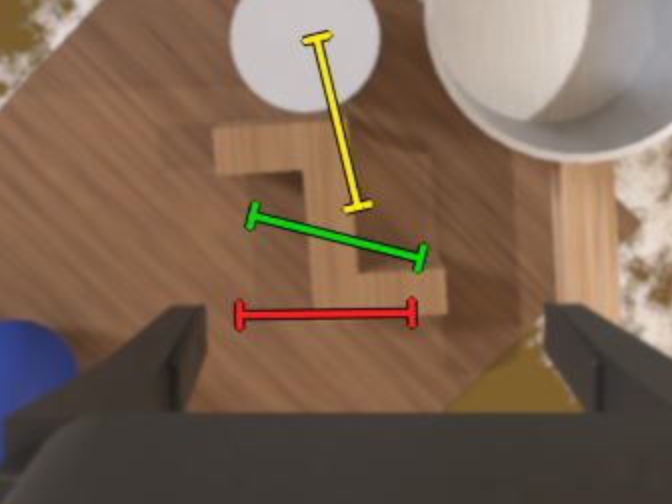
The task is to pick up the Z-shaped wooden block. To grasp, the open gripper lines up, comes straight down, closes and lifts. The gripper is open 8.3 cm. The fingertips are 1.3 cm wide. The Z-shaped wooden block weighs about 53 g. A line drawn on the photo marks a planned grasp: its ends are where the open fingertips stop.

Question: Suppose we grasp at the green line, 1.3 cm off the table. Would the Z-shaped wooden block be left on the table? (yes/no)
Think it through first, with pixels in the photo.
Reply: Open fingertips: [252, 215] and [420, 258]
Way in: a finger hits the Z-shaped wooden block at [427, 269].
Answer: yes
